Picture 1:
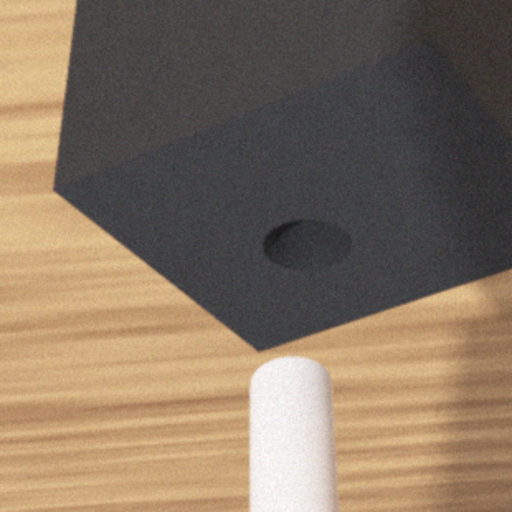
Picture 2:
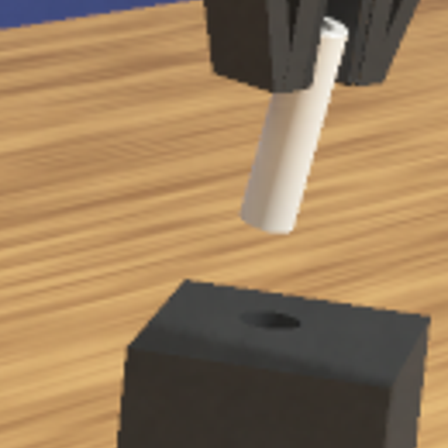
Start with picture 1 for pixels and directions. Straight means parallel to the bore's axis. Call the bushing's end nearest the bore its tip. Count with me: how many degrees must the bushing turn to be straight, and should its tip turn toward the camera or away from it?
12 degrees, toward the camera.
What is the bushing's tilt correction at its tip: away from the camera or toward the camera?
The tip needs 12° toward the camera.
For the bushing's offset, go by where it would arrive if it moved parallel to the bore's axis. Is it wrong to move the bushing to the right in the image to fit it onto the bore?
No
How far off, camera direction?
3.1 mm too far from the camera.
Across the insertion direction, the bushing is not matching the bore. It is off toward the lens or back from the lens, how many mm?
Back from the lens, 3.1 mm.
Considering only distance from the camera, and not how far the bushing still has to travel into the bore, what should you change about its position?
Move it closer to the camera
